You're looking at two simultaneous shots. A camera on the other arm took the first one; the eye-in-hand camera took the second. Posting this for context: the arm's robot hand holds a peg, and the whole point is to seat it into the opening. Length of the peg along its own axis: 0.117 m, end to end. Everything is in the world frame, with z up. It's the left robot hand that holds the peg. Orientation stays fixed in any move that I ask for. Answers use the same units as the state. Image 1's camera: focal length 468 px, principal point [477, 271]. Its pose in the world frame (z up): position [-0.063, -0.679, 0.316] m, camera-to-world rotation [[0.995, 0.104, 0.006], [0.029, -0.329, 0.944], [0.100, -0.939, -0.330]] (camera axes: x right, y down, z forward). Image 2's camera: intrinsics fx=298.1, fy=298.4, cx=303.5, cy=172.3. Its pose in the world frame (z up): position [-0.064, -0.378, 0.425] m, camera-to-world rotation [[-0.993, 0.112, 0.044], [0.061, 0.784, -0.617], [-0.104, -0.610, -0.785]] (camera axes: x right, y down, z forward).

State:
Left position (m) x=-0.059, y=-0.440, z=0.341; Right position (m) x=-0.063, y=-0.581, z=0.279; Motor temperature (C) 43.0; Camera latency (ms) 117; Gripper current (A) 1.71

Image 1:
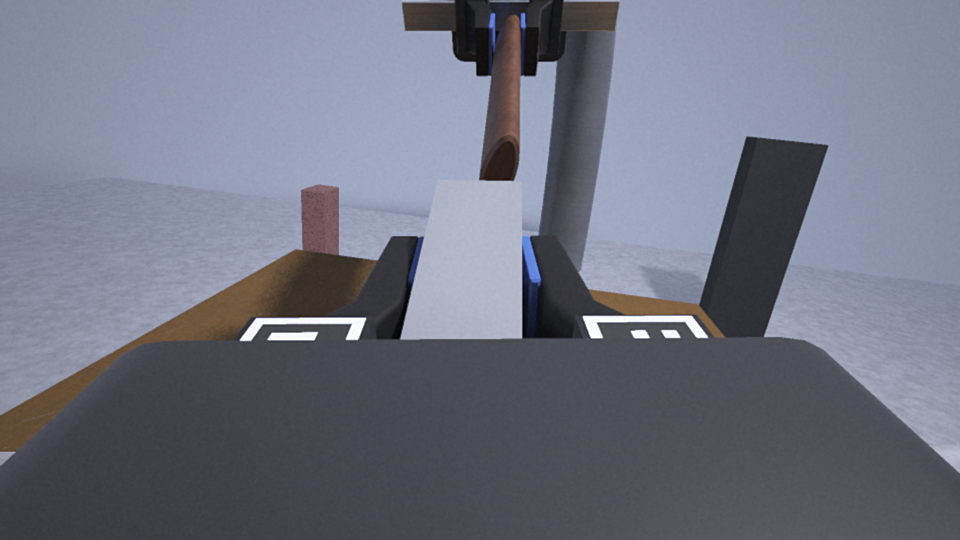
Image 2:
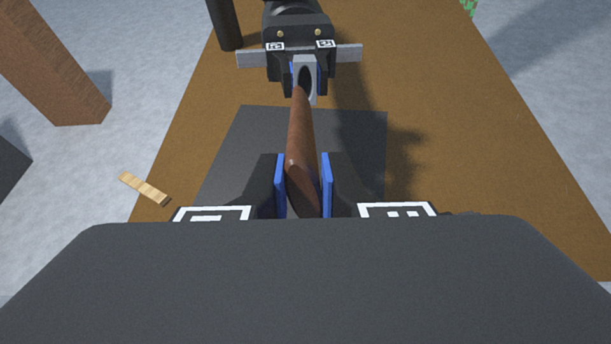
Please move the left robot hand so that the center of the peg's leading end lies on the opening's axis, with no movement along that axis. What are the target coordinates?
x=-0.062, y=-0.442, z=0.346
